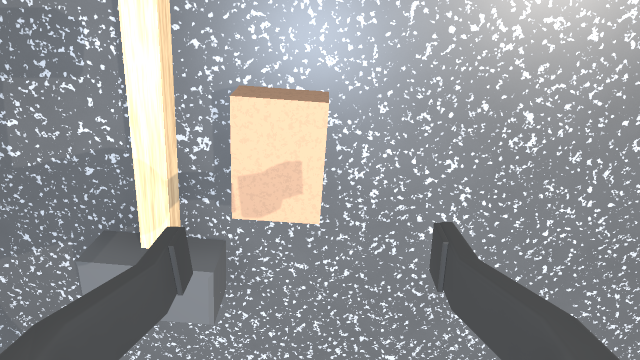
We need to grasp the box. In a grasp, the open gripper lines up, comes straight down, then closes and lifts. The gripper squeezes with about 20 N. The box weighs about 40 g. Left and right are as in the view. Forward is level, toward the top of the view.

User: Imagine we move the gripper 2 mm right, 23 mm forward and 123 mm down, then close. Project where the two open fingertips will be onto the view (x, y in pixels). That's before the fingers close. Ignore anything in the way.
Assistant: (244, 112) and (392, 109)

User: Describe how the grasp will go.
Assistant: A finger hits the box on the way in.
